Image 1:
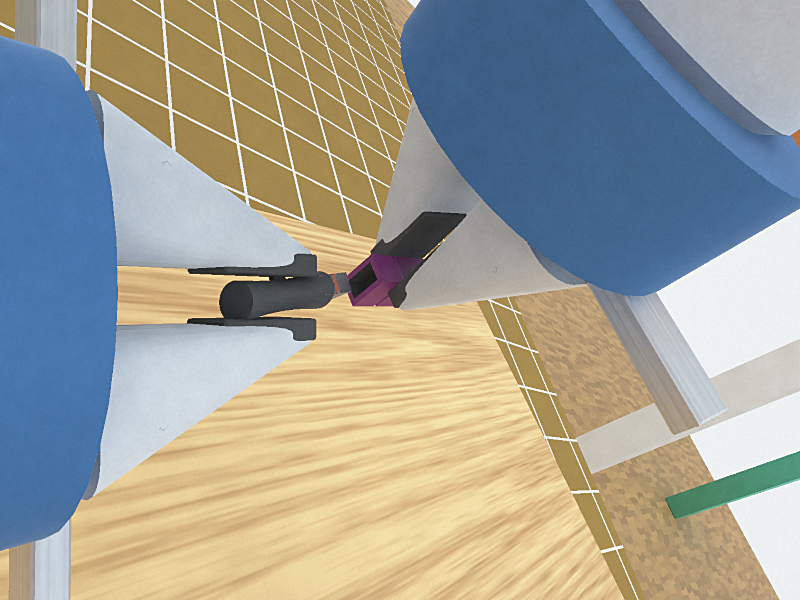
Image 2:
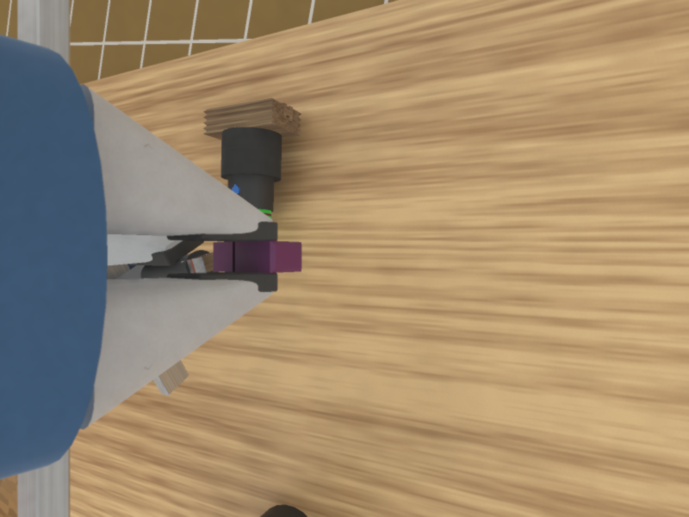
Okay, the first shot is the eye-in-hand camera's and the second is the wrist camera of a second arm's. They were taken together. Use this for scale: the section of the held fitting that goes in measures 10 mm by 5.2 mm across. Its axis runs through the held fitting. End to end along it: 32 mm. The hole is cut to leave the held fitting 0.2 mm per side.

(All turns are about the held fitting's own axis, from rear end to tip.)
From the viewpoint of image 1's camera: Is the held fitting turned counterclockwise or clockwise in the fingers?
counterclockwise
